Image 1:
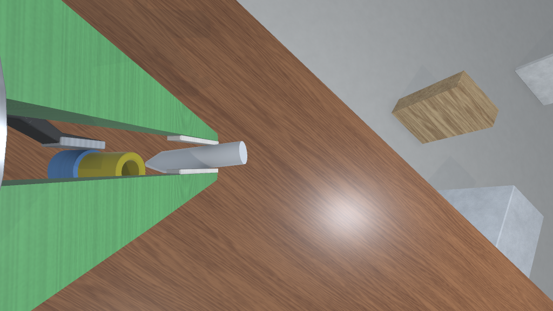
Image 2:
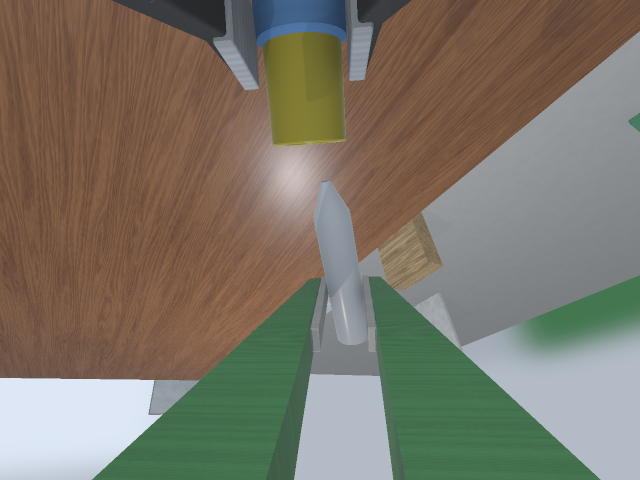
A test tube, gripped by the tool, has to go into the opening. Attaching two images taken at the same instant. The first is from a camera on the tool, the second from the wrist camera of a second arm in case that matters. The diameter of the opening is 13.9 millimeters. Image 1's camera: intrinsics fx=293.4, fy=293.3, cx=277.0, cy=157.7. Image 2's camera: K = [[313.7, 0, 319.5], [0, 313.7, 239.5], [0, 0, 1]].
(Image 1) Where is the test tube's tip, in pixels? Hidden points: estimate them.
[146, 164]
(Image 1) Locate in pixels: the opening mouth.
[131, 171]
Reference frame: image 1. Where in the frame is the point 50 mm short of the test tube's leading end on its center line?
[227, 154]
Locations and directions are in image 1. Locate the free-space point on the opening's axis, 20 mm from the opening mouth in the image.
[160, 172]
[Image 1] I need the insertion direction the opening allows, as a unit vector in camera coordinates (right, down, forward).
[-0.96, 0.00, 0.27]
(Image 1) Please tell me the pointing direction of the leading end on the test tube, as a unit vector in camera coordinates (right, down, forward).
[-0.97, 0.11, 0.22]
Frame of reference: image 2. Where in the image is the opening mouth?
[309, 143]
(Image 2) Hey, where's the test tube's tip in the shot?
[325, 181]
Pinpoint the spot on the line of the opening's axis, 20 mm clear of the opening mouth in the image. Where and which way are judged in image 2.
[314, 205]
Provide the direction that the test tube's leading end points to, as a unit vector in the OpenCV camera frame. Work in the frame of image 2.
[-0.19, -0.93, -0.31]
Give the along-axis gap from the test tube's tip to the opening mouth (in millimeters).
12.0 mm
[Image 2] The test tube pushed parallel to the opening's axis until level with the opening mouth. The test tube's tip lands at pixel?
[322, 142]
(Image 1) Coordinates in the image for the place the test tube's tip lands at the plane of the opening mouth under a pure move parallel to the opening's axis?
[129, 164]
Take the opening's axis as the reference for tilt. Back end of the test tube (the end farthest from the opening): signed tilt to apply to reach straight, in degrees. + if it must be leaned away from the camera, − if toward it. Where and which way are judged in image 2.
-2°
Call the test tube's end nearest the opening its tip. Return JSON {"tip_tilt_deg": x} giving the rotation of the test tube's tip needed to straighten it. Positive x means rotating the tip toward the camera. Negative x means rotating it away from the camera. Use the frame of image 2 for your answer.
{"tip_tilt_deg": -2}
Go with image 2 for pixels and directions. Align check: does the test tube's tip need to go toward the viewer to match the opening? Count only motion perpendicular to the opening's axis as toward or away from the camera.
no
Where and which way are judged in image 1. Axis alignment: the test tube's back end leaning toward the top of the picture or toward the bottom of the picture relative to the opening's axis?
up
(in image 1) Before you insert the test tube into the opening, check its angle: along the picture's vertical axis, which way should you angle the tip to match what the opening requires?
Up
